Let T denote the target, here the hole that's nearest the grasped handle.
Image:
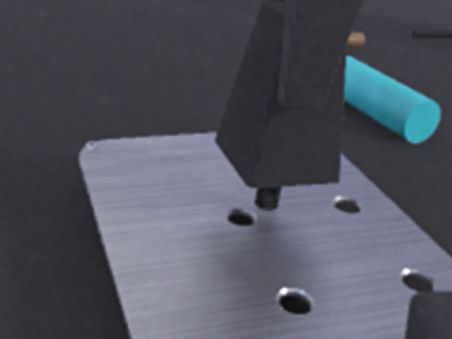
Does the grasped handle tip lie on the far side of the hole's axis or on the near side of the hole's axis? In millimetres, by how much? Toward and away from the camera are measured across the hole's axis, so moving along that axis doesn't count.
Far side, 5 mm
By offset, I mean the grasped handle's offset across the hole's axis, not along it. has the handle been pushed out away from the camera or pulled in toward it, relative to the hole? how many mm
pushed out away from the camera, 5 mm
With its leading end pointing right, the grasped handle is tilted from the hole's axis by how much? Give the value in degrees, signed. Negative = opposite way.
-2.1
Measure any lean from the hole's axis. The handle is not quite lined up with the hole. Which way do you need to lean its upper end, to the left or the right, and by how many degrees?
To the left, 2.1°
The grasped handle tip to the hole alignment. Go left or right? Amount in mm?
Left, 7 mm
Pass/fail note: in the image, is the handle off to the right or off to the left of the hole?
Off to the right
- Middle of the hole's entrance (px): (241, 217)
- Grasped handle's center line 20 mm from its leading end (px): (276, 149)
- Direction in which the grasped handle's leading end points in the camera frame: [-0.13, 0.93, 0.35]
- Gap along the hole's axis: 3 mm
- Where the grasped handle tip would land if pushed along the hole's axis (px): (264, 212)
